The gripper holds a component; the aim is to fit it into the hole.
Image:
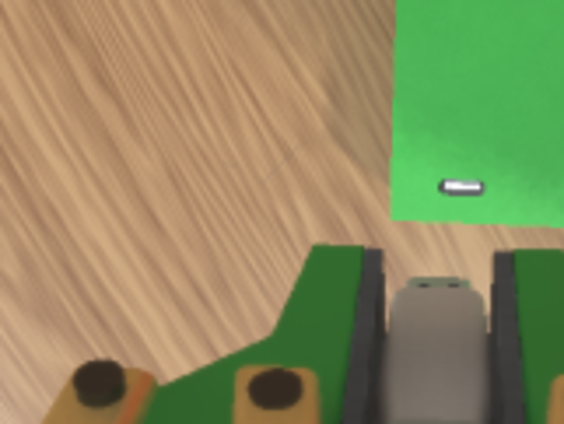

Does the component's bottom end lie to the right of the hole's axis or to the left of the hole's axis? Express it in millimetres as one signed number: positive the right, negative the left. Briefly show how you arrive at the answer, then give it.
Tip at (438, 285), hole at (461, 187)
Gap along the axis ≈ 60.3 mm
Pushed straight in, it lands at (442, 174)
Its miss has a component of 19.4 px to the left
Scale that way ≈ 5.35 px/mm
Offset = 19.4 / 5.35 = 3.6 mm
=> -3.6
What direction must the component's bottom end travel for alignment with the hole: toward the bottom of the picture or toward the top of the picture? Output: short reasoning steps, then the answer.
Tip at (438, 285), hole at (461, 187)
Gap along the axis ≈ 60.3 mm
Pushed straight in, it lands at (442, 174)
Its miss has a component of 12.9 px toward the top of the picture
Scale that way ≈ 5.2 px/mm
Offset = 12.9 / 5.2 = 2.5 mm
=> Down
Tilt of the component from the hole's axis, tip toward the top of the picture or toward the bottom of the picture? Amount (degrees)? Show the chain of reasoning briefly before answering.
Tip at (438, 285)
30 mm back along its center line: (435, 390)
If it were straight, that would be at (434, 392)
The difference has a component of 1.3 px toward the top of the picture
At about 9.22 px/mm, that's 1.3 / 9.22 = 0.1 mm
Its back end leans asin(0.1 / 30) = 0° that way
=> 0°
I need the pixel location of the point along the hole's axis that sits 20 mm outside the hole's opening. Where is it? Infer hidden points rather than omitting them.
(463, 217)
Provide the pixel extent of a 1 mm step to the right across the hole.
5.3
